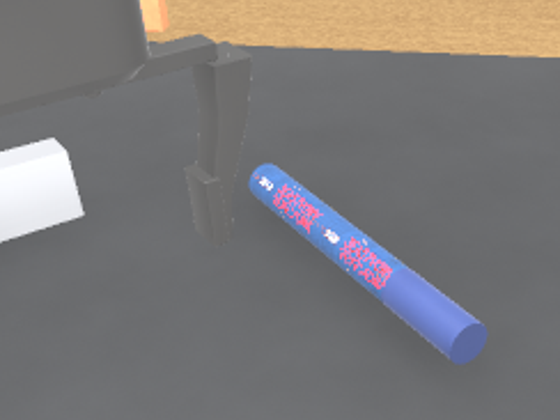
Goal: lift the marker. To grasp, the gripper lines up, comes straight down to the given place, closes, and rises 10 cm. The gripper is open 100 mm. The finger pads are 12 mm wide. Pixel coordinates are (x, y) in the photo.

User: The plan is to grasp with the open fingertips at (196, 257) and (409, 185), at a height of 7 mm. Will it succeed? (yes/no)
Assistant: yes
